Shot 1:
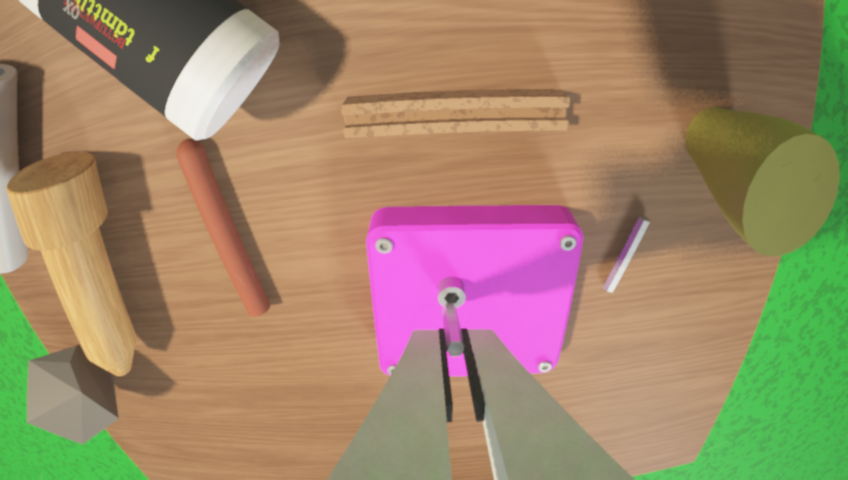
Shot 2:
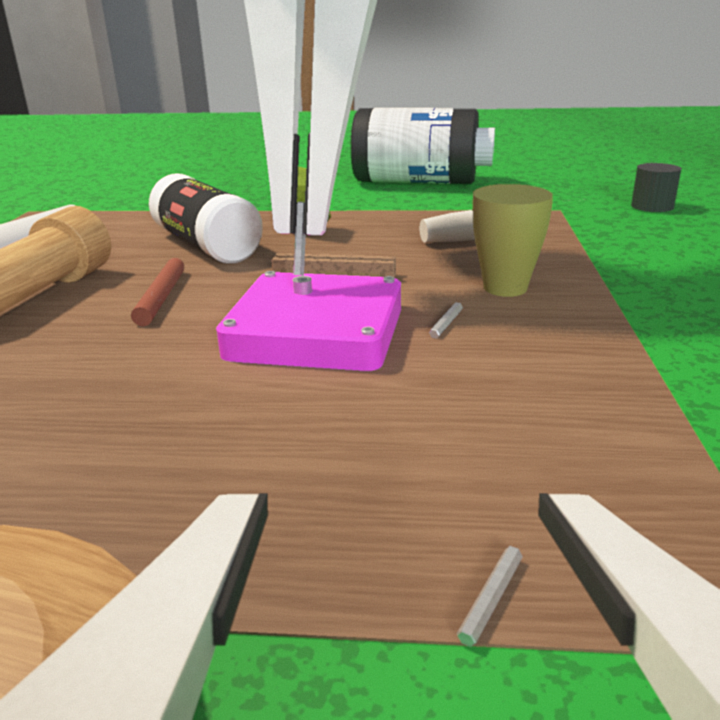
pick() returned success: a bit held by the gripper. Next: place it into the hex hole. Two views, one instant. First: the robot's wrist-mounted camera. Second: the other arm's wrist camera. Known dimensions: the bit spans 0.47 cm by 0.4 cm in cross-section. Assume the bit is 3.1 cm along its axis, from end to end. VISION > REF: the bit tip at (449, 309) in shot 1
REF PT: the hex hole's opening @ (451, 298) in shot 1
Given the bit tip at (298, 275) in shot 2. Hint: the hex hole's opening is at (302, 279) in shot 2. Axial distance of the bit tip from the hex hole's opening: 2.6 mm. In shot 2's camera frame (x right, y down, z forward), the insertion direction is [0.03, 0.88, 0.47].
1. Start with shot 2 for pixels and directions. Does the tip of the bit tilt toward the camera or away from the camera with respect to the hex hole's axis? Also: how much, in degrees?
toward, 20°
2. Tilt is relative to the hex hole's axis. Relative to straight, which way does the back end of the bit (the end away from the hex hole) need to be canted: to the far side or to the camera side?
Camera side
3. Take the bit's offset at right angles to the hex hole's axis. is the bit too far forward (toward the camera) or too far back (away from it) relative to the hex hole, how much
too far forward, 2.1 mm
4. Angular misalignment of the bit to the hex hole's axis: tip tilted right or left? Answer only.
left
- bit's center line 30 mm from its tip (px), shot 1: (455, 348)
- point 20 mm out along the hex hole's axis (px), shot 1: (454, 343)
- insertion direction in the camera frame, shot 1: [0.01, -0.52, 0.86]
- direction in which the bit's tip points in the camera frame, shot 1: [0.00, -0.17, 0.98]
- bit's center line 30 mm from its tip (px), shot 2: (301, 204)
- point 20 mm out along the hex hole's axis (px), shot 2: (299, 234)
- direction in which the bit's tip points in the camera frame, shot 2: [-0.06, 0.99, 0.13]
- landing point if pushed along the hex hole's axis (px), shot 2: (298, 281)
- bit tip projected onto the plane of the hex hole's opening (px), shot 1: (449, 304)
